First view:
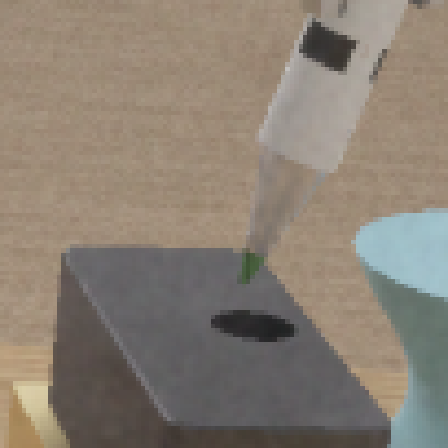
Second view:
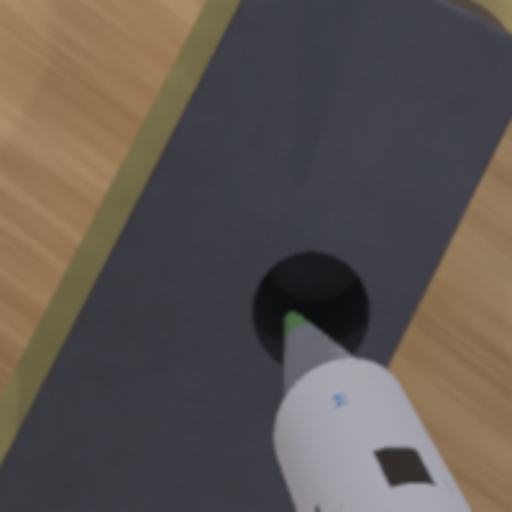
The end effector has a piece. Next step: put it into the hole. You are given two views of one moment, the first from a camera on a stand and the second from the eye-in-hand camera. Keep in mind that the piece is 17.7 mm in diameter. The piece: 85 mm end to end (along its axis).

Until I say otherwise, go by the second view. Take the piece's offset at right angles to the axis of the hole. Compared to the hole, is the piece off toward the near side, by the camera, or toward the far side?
Toward the near side, 1.8 mm.
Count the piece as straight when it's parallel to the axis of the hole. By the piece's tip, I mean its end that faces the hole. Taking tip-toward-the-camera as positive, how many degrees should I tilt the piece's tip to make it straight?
-7 degrees
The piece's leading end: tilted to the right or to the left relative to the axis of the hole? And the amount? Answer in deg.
15° left
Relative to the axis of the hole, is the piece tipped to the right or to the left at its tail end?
Right
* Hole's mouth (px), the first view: [253, 325]
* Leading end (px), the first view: [242, 283]
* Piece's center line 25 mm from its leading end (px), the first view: [288, 174]
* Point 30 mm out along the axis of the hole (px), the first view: [270, 188]
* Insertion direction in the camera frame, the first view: [-0.11, 0.94, 0.33]
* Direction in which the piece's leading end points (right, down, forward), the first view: [-0.38, 0.89, 0.25]
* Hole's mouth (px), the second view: [311, 312]
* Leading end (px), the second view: [291, 318]
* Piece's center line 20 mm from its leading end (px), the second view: [324, 387]
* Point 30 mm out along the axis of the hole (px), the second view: [307, 387]
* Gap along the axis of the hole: 9.0 mm
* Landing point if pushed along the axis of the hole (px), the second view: [293, 298]
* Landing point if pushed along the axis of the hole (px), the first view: [237, 324]
